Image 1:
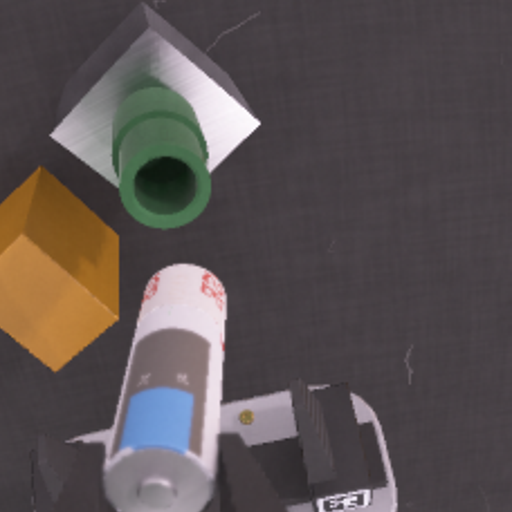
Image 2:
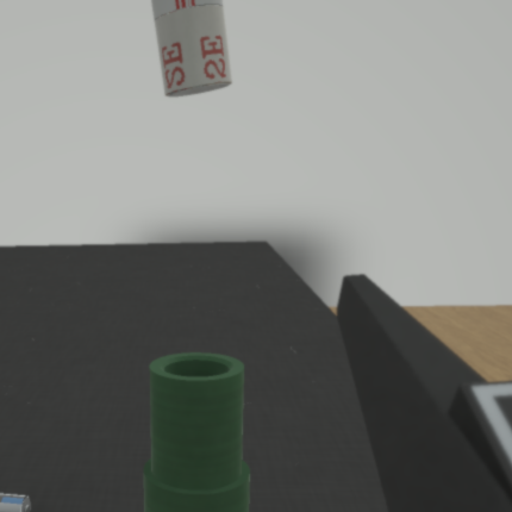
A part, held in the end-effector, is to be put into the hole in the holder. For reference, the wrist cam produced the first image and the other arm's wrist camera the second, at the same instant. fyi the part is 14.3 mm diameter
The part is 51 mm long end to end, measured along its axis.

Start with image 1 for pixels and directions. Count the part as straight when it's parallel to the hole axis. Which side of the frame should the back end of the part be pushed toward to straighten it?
Right
